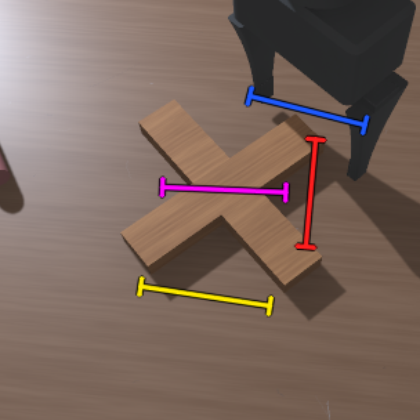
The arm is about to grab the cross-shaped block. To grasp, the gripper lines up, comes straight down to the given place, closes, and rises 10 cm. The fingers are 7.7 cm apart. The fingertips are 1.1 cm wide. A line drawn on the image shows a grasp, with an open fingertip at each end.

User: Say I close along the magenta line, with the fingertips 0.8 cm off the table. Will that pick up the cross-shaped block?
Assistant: Yes.
